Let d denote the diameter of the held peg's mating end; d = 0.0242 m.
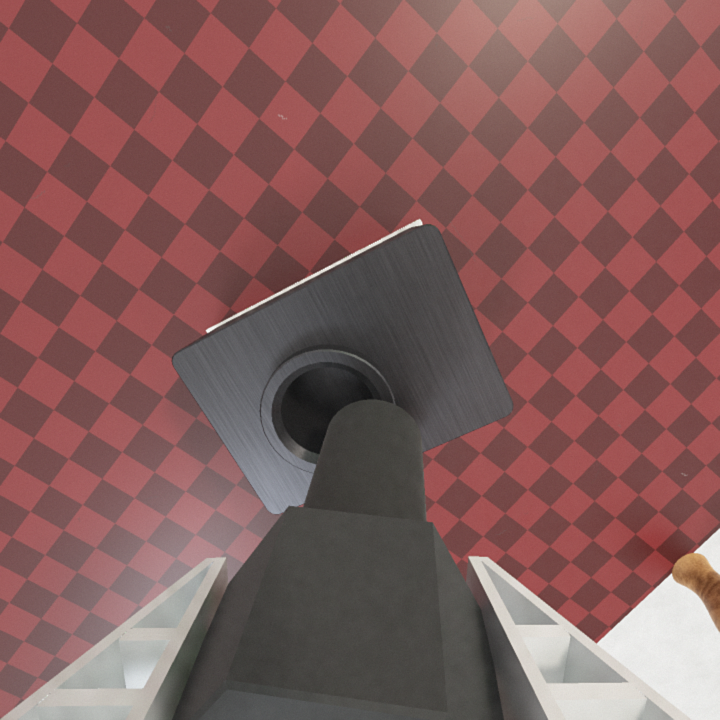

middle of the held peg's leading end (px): (373, 441)
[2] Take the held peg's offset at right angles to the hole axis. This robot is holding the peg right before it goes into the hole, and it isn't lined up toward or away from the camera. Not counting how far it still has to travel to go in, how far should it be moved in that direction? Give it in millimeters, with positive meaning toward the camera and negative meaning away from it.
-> +5 mm
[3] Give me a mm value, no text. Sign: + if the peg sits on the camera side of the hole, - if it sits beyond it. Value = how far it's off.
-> -5
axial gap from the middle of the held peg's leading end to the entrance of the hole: 2 mm
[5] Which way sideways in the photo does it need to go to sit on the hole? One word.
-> left
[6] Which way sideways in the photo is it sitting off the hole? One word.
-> right
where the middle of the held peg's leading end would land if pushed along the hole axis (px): (373, 438)
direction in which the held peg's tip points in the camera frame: [0.10, -0.39, 0.91]
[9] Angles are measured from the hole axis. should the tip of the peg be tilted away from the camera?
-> yes
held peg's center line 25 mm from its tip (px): (364, 513)
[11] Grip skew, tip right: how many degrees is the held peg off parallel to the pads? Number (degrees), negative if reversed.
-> 7
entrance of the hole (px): (327, 415)
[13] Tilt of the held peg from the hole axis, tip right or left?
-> right
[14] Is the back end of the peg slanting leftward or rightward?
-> It slants leftward.
